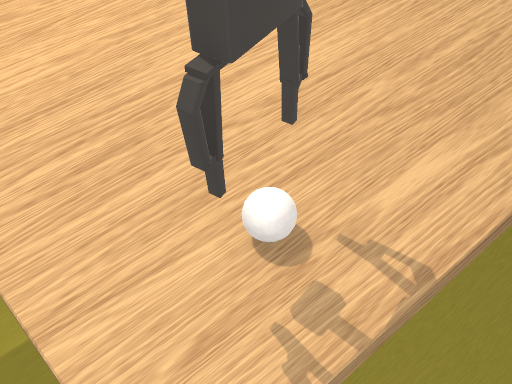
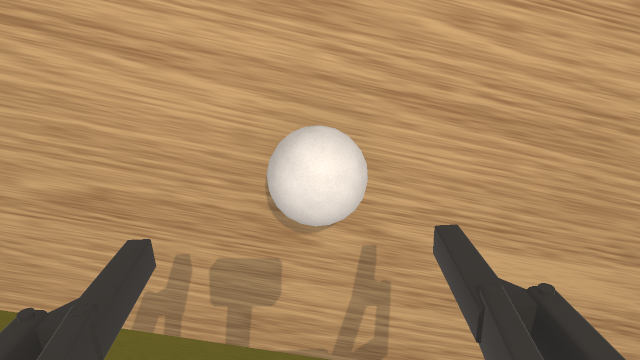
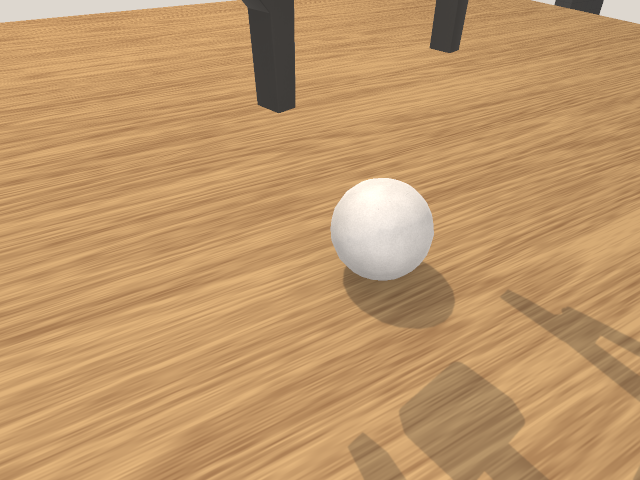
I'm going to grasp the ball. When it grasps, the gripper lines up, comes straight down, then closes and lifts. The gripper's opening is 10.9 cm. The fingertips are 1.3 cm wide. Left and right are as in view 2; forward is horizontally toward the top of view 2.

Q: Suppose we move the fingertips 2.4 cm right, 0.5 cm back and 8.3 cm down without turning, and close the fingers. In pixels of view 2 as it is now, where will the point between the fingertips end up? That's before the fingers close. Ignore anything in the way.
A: (341, 177)

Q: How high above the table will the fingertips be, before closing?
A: 3.4 cm

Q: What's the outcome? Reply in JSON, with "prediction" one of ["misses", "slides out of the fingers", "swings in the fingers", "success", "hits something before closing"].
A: {"prediction": "success"}
